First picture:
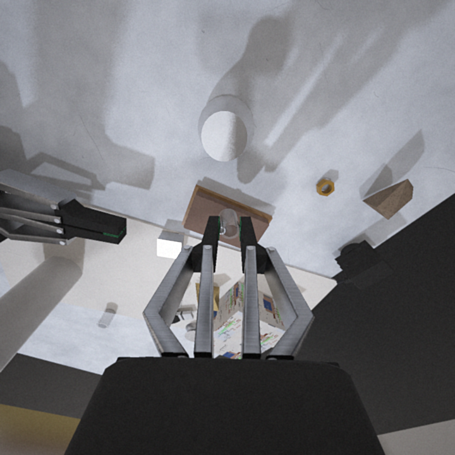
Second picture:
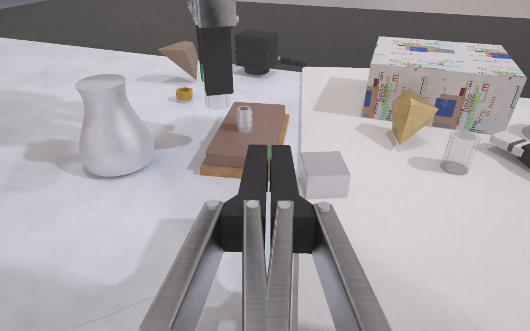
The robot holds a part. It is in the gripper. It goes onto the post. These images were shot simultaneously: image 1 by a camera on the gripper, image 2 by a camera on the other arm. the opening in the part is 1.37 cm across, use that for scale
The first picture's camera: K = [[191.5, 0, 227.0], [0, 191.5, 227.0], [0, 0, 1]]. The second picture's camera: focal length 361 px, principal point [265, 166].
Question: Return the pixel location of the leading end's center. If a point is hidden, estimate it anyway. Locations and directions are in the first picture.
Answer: [227, 216]
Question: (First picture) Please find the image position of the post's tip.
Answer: [221, 230]
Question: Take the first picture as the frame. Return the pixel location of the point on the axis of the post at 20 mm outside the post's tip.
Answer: [220, 241]
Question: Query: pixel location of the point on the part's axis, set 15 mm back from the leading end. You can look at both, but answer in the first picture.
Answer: [229, 224]
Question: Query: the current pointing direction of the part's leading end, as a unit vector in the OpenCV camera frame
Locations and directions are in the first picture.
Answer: [-0.09, -0.55, 0.83]
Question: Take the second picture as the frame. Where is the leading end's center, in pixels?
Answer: [218, 105]
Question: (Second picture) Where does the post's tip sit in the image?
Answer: [244, 108]
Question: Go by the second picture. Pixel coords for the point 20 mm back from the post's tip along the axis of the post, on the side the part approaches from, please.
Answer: [243, 83]
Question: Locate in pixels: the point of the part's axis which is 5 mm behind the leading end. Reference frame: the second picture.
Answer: [217, 99]
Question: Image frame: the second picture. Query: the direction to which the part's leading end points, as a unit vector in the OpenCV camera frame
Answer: [0.01, 0.89, 0.45]
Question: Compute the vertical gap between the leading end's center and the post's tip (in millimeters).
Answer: 1.2 mm
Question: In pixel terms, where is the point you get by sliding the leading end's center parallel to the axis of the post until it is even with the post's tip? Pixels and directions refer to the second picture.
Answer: [218, 107]
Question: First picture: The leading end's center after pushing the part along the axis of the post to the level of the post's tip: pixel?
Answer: [227, 215]
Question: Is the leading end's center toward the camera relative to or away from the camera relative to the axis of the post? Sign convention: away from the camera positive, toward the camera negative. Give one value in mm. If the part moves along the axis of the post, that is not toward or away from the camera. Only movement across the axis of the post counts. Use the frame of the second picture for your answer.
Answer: 4.4
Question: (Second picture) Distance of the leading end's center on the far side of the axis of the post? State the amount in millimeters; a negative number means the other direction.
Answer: 4.4
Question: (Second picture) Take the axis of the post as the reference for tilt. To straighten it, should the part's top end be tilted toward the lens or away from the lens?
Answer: Toward the lens, 6 degrees.
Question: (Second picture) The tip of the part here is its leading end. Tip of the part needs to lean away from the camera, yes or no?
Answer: Yes
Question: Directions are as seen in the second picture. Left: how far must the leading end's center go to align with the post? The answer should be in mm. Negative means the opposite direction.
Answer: -19.9
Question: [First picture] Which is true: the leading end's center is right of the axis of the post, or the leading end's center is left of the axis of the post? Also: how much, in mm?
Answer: right, 6.2 mm
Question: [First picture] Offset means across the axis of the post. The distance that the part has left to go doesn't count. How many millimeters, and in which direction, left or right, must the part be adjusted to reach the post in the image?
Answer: 6.2 mm, left
